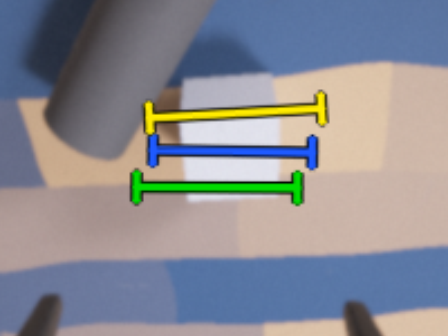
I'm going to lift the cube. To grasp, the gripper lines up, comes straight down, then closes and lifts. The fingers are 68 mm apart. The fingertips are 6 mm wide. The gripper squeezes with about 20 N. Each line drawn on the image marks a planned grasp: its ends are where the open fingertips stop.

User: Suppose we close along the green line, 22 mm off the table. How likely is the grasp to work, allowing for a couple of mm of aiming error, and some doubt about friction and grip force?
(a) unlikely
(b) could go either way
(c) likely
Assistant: a
